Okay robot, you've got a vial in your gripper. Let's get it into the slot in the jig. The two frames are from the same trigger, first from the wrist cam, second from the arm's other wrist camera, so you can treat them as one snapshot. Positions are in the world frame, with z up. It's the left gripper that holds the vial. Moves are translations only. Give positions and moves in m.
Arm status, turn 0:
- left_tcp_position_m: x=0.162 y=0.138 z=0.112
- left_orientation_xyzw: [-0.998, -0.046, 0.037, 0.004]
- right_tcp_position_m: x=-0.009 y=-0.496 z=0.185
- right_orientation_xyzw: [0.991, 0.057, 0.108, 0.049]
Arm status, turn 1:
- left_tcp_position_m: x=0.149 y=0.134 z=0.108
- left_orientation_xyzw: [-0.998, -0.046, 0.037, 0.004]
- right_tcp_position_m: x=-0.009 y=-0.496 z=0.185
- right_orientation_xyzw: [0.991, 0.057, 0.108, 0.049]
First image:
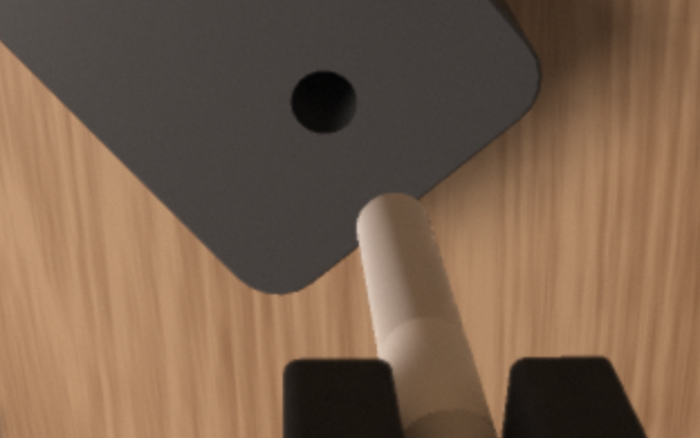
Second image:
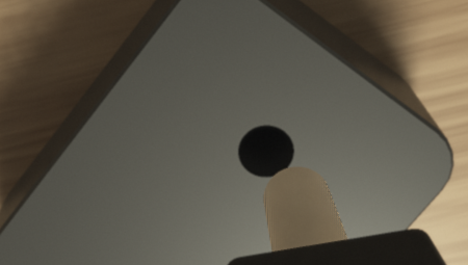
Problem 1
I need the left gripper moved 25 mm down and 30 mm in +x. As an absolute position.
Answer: x=0.179 y=0.134 z=0.083
